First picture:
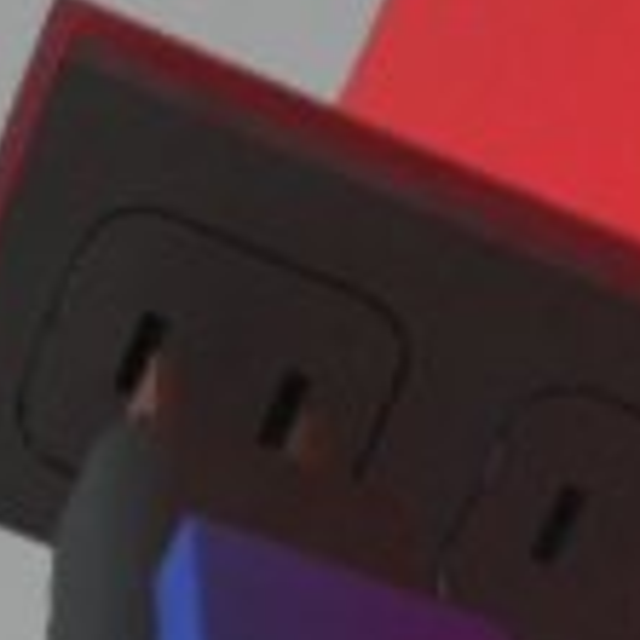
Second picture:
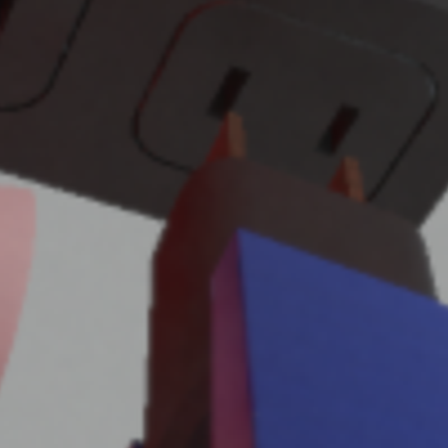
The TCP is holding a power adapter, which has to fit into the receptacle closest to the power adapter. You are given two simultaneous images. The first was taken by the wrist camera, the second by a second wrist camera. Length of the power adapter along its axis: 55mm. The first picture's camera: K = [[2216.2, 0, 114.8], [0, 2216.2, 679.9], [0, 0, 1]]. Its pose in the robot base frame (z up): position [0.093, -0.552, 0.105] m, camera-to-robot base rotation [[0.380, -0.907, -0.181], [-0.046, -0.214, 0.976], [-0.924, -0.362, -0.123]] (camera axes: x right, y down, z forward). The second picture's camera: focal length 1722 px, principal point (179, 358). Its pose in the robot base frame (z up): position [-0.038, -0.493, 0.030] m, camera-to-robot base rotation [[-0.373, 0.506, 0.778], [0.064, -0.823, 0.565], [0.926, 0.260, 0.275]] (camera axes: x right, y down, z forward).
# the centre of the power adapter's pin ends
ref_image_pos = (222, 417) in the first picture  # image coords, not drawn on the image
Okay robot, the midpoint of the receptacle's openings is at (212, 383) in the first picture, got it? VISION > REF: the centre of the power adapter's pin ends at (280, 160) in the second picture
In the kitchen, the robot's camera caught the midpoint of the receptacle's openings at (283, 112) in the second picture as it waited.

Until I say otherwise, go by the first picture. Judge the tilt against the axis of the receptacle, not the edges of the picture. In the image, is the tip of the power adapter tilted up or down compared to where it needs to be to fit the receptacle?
up
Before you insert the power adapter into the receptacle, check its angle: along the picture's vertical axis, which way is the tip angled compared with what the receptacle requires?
Up
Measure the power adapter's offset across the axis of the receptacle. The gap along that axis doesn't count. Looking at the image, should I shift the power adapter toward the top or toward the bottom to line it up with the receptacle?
Shift it toward the top of the image.
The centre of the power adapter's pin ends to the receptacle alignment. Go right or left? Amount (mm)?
0.6 mm left
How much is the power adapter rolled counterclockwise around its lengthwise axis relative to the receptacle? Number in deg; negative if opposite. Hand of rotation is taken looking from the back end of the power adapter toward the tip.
0
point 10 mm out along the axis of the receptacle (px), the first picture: (216, 411)
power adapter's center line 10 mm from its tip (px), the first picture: (226, 478)
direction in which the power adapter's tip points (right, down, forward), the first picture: [0.01, -0.56, 0.83]
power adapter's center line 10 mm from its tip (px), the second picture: (284, 208)
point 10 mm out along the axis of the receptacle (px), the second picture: (286, 176)
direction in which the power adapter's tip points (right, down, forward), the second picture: [0.01, -0.56, 0.83]
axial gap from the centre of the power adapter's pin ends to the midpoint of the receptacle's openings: 8.5 mm
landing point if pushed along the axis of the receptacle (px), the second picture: (278, 106)
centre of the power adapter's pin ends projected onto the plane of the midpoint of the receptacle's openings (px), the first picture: (218, 393)
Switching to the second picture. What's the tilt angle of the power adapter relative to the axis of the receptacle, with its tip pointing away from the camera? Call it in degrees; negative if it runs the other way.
+14
